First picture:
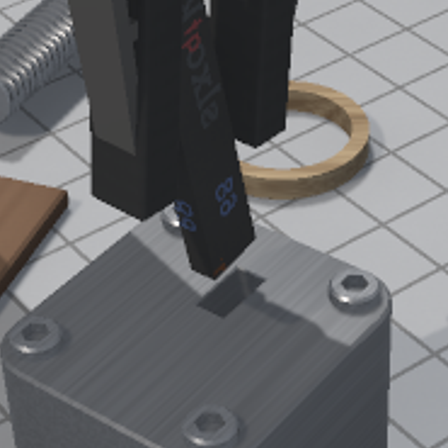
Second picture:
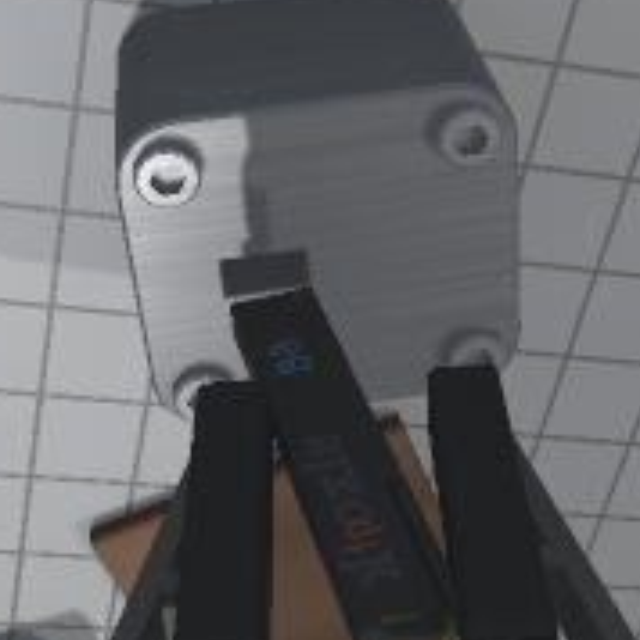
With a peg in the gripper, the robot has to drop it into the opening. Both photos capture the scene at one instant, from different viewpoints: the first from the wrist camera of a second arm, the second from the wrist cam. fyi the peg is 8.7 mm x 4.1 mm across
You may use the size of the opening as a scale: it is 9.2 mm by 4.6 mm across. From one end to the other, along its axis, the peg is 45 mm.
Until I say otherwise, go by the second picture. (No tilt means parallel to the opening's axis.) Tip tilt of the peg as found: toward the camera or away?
As found, the tip is tilted 3° toward the camera.
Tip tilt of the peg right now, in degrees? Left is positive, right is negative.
+9°
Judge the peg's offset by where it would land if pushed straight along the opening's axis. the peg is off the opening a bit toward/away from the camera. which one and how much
away, 0.8 mm
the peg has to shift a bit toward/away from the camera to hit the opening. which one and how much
toward, 0.8 mm
